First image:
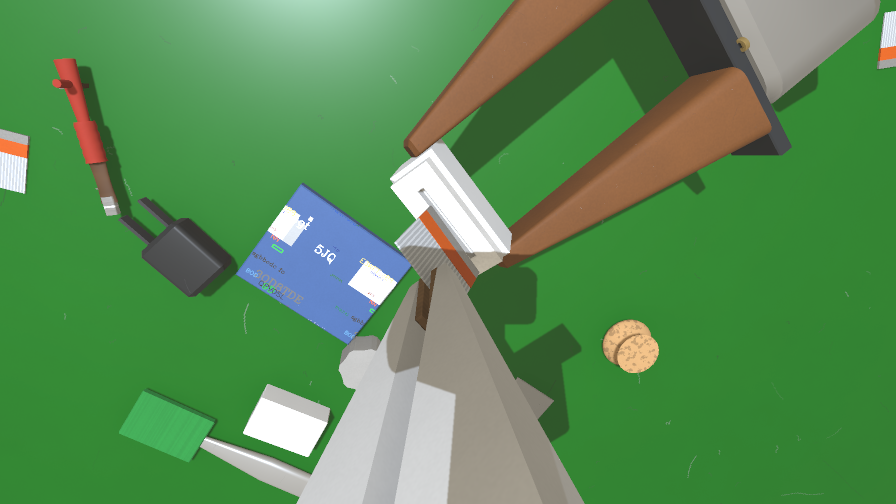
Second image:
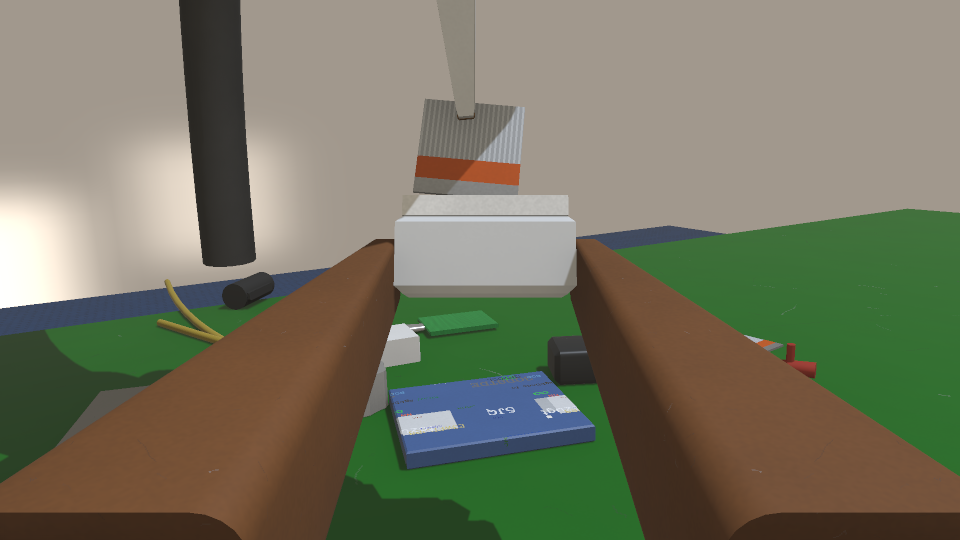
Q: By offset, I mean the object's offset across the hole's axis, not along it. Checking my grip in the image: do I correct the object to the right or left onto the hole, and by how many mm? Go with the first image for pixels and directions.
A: Left, 4 mm
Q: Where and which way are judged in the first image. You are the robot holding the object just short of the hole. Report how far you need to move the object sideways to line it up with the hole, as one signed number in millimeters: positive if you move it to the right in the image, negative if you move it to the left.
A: -4 mm
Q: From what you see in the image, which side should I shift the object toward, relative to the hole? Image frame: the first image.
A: The left
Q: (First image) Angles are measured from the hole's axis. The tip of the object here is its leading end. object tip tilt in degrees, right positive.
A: 8.9
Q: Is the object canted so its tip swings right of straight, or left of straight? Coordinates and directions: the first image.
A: Right
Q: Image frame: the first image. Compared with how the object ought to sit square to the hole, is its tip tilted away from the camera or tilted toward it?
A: Toward it
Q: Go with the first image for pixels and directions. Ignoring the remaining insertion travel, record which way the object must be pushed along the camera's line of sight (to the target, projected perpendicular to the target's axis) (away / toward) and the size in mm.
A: Toward, 3 mm
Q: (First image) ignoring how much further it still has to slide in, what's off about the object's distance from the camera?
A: it's too far
